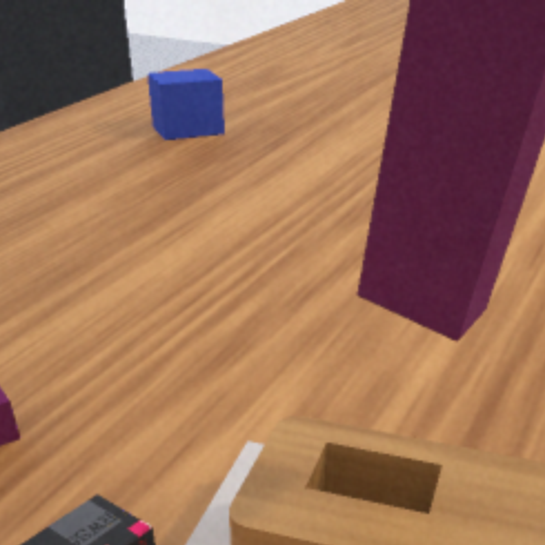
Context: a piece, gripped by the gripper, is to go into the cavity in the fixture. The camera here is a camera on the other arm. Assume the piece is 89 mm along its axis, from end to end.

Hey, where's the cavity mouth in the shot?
(375, 476)
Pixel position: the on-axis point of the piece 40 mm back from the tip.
(480, 78)
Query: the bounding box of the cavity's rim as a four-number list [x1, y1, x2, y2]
[305, 442, 442, 514]
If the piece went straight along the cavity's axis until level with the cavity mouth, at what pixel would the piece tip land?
(403, 430)
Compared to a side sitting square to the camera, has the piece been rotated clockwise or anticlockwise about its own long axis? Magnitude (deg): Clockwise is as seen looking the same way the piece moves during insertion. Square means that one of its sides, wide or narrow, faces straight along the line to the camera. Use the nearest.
Clockwise, 19 degrees
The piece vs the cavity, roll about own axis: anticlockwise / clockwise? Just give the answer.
Clockwise
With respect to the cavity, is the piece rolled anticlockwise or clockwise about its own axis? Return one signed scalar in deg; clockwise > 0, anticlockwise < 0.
16
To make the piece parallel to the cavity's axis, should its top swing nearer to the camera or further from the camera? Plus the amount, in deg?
Further, 8 degrees
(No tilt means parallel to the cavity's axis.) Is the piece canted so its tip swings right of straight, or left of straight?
Left
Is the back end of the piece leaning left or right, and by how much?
Right, 6°
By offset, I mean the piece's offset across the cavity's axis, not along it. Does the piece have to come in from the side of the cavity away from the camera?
Yes
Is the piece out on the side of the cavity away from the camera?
Yes
